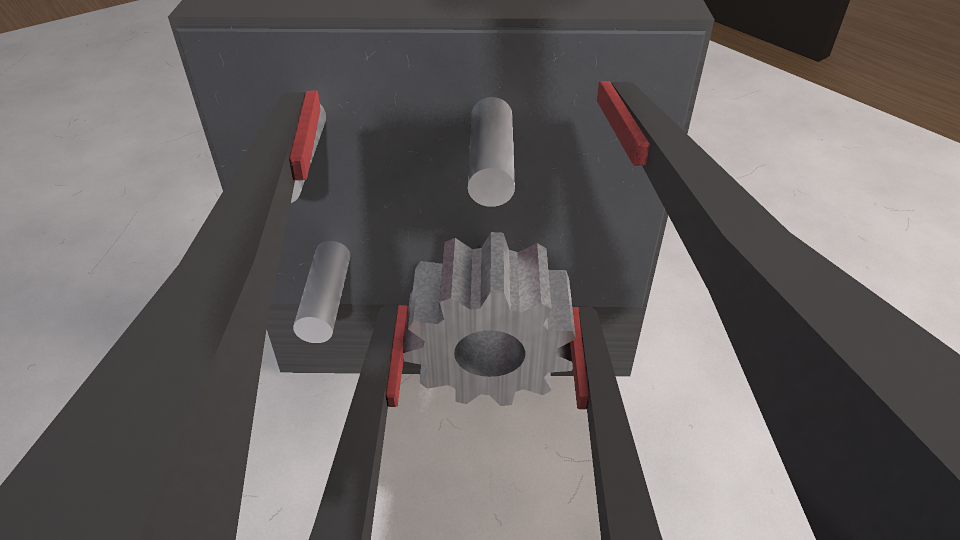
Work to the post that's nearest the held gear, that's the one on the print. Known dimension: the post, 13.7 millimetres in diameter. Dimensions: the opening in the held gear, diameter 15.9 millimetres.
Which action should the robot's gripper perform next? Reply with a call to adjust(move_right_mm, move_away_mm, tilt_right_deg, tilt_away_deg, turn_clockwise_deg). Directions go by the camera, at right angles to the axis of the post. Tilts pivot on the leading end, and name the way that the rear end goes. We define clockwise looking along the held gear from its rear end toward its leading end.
adjust(0.1, 0.0, 0, 0, 0)

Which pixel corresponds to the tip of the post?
(491, 187)

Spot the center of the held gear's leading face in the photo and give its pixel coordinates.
(490, 293)

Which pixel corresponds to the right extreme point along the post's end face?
(514, 187)

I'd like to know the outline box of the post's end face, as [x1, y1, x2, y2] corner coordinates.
[467, 168, 514, 206]

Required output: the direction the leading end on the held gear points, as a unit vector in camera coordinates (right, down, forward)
[0.02, -0.68, 0.73]

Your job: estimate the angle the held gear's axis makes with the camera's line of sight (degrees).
45°

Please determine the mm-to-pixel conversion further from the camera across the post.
2.8

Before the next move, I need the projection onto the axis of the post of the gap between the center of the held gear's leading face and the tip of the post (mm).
43.6 mm

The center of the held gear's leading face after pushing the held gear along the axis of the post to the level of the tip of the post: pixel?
(490, 187)
